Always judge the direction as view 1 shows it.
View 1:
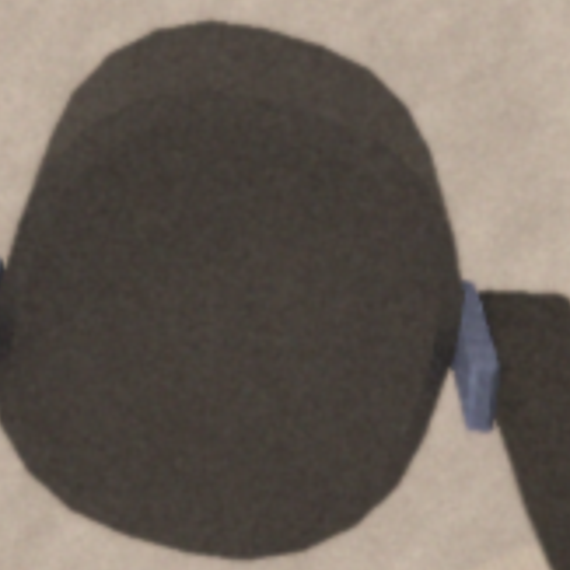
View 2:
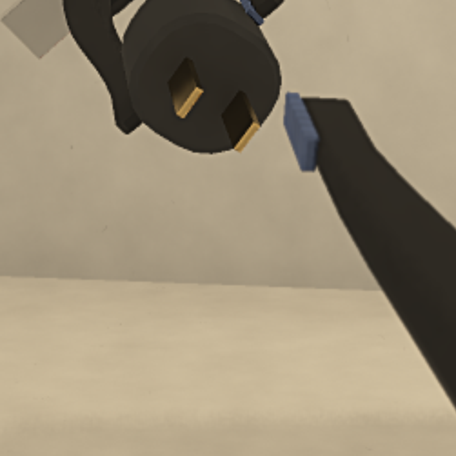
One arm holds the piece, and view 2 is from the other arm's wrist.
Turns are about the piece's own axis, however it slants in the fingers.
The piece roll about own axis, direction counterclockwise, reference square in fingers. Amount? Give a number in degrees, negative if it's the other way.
-14
